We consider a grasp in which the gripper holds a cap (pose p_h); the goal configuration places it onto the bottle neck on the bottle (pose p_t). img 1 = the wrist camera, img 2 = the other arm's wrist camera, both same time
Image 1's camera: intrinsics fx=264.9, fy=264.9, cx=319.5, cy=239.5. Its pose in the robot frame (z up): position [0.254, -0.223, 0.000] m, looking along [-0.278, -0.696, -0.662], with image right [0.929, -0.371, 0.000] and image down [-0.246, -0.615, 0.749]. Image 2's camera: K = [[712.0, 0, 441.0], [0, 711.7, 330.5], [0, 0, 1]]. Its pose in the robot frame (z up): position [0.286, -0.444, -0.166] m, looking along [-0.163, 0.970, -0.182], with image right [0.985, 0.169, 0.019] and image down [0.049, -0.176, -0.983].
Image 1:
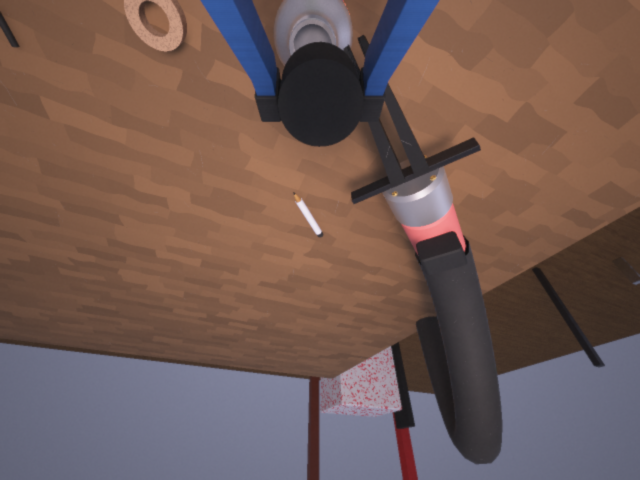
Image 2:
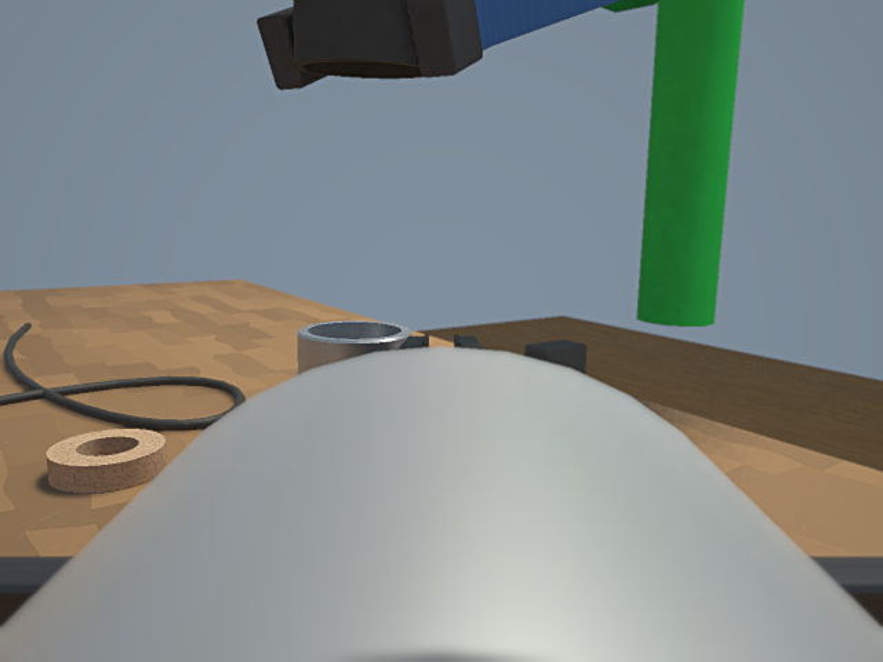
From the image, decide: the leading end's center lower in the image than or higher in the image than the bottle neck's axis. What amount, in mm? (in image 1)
0.2 mm lower
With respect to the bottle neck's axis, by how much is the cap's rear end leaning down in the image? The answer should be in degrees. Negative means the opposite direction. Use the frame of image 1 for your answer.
2.1
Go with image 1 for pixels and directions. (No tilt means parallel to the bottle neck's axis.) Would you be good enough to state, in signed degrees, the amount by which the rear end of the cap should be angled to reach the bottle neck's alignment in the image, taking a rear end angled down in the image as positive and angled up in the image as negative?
-2.1°
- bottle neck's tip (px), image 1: (312, 48)
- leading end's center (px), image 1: (319, 87)
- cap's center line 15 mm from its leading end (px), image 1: (320, 101)
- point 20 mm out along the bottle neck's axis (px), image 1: (312, 58)
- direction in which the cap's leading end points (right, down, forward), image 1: [-0.03, -0.77, 0.63]
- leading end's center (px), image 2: (367, 70)
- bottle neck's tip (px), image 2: (354, 329)
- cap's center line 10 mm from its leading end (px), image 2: (367, 27)
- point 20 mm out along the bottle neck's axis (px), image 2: (354, 254)
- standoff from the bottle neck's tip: 65.5 mm
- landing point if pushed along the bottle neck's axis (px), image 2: (367, 331)
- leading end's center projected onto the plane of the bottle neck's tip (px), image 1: (319, 49)
